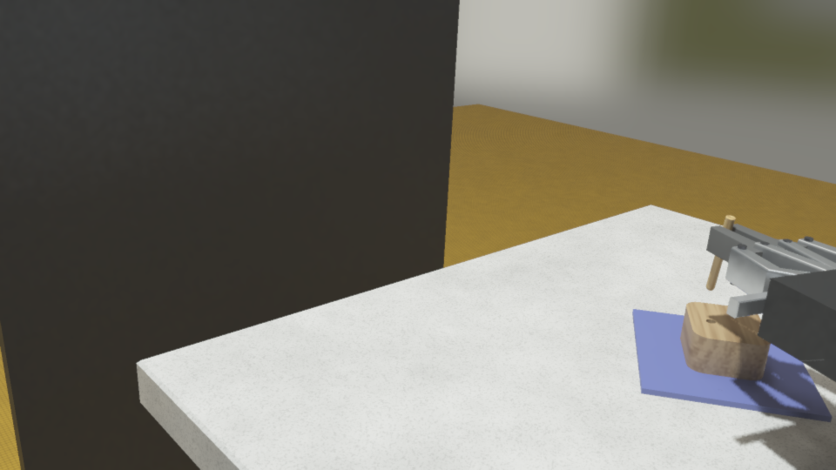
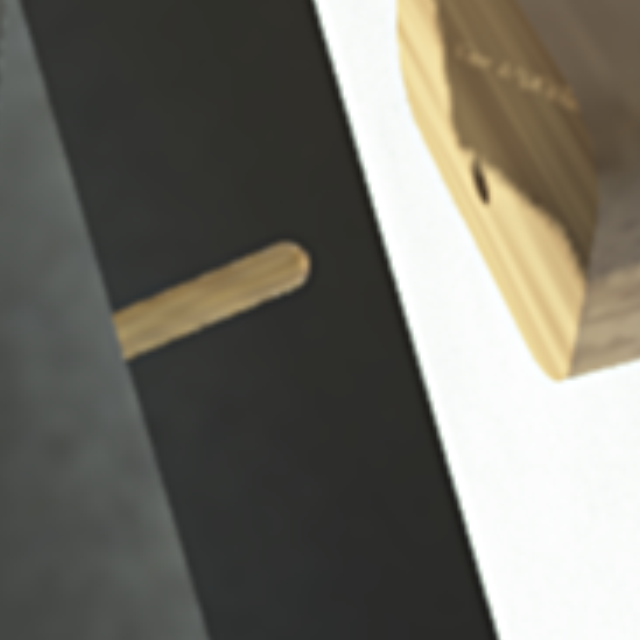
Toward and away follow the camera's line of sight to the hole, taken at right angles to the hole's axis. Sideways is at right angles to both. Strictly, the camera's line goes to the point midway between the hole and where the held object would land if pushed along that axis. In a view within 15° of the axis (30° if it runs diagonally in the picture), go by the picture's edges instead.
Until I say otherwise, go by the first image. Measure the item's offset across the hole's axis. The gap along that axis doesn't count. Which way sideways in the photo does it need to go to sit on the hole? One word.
right
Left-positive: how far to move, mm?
-4.1 mm
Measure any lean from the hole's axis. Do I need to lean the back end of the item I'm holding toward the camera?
No.
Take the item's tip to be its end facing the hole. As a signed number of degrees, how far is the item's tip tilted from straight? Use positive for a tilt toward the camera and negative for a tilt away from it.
-10°
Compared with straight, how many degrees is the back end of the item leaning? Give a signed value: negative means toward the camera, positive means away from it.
-10°
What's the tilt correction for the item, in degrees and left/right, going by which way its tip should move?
4° right
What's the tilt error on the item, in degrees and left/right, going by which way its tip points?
4° left
